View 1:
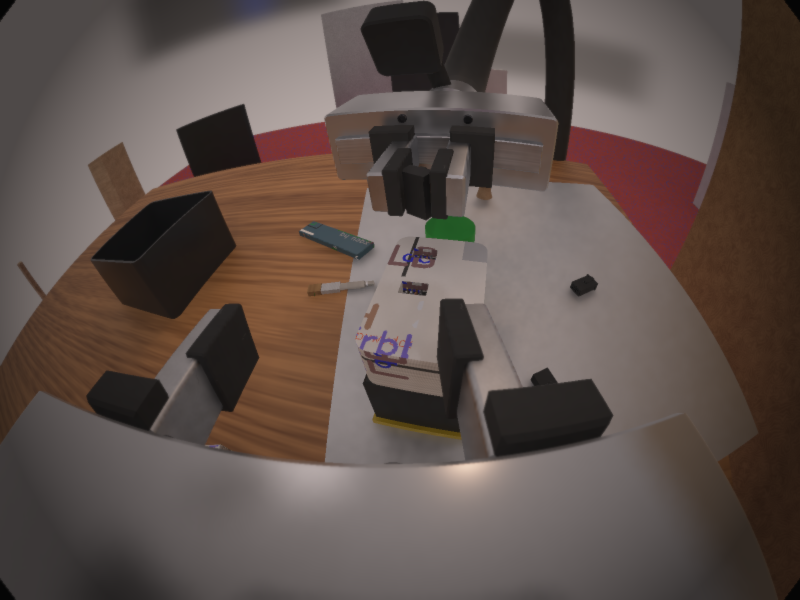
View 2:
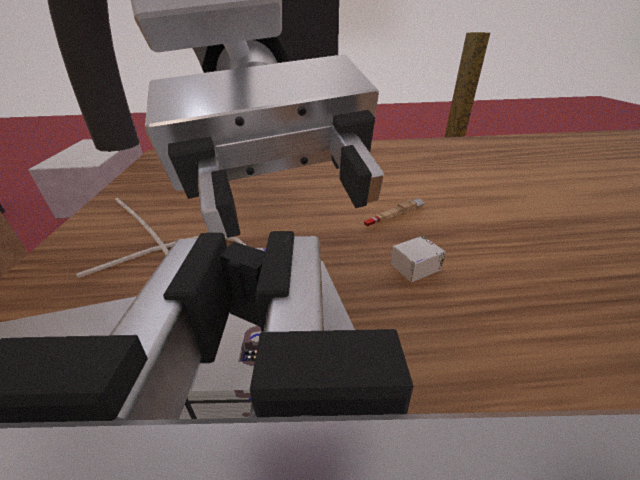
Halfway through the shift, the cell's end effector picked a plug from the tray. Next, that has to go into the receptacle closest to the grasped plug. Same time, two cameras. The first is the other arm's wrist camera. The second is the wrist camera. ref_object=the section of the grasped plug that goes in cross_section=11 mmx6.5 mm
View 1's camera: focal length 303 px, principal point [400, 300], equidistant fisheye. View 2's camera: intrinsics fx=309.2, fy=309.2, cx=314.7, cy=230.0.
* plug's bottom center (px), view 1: [421, 214]
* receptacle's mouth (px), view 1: [424, 253]
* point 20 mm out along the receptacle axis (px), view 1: [422, 216]
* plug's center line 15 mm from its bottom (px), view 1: [417, 183]
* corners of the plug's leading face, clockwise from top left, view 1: [406, 213], [416, 207], [435, 214], [426, 221]
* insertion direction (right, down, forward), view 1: [0.09, 0.69, 0.72]
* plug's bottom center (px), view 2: [252, 313]
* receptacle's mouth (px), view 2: [258, 351]
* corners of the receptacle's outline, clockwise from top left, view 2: [242, 342], [277, 341], [274, 360], [238, 361]
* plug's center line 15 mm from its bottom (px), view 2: [247, 272]
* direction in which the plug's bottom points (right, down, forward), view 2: [-0.01, 0.86, 0.51]
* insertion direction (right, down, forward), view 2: [0.02, 0.83, 0.55]
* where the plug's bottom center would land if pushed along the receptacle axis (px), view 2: [260, 356]
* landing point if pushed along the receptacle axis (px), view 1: [423, 250]
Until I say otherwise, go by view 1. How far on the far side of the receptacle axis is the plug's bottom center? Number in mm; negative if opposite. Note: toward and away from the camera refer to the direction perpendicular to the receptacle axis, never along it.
2.1
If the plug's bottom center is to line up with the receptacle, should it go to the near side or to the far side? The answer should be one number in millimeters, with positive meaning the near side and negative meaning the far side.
2.1
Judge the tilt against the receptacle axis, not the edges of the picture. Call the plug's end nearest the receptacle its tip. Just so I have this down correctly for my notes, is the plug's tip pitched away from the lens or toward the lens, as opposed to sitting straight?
Away
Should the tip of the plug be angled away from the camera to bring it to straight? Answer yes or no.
no
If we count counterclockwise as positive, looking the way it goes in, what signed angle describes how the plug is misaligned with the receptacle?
-28°
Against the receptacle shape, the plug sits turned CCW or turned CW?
CW
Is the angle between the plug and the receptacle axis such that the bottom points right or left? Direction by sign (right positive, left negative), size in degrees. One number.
2
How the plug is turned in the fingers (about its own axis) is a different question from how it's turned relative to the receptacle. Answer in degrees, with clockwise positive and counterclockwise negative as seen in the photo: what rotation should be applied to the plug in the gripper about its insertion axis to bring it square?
-28°
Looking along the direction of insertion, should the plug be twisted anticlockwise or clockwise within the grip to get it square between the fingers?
anticlockwise
